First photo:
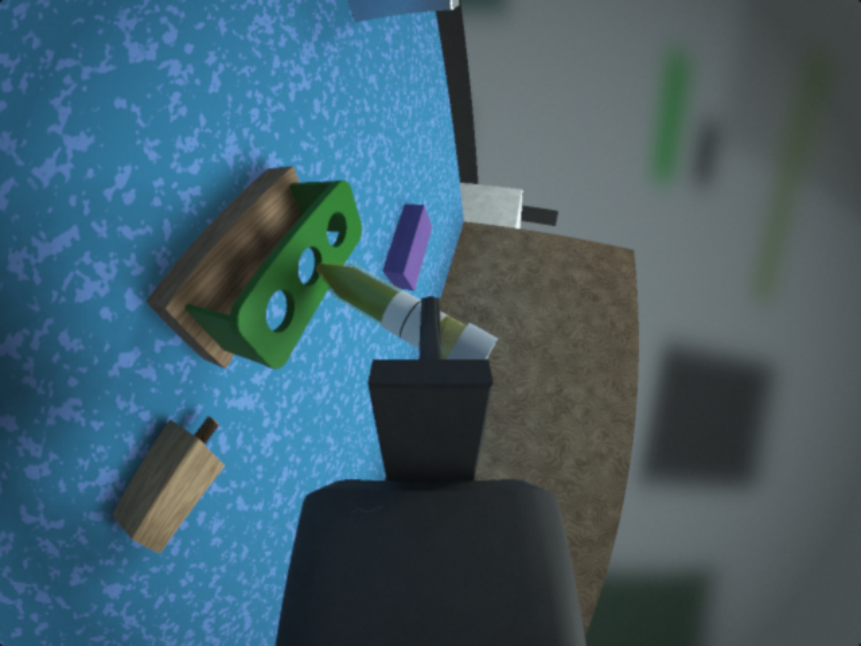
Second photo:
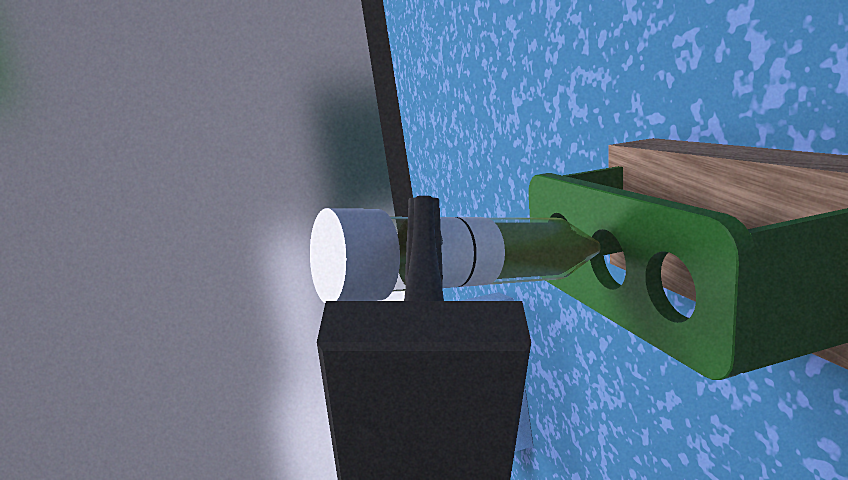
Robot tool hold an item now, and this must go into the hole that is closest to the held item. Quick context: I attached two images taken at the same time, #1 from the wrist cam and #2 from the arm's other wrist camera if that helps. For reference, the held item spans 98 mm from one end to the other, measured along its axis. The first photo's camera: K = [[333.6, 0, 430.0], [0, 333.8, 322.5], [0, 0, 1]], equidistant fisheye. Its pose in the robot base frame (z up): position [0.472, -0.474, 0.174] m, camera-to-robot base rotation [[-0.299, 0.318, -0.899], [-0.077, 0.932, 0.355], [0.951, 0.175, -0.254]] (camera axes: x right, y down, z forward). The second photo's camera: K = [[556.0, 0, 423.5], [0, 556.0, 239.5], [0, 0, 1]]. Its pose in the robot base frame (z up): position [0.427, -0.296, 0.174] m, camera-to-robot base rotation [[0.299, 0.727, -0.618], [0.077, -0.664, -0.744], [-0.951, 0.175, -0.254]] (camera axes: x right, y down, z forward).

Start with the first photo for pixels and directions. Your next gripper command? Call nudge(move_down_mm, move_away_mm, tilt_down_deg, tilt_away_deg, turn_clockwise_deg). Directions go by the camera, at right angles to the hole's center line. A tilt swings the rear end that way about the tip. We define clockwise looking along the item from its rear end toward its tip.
nudge(0.2, -5.3, -19, 0, 0)
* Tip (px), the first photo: (319, 266)
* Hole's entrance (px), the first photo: (311, 266)
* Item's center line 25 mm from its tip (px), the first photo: (355, 287)
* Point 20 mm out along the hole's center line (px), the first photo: (342, 270)
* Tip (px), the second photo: (594, 247)
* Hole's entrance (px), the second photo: (606, 259)
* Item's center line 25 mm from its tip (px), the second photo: (541, 249)
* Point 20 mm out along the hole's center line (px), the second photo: (554, 270)
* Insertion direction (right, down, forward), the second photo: [0.95, -0.18, 0.25]
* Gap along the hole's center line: 2 mm
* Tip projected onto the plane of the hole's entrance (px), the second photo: (600, 246)
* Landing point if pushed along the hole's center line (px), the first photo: (316, 266)
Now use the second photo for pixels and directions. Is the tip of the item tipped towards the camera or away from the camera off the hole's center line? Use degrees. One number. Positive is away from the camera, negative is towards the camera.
+18
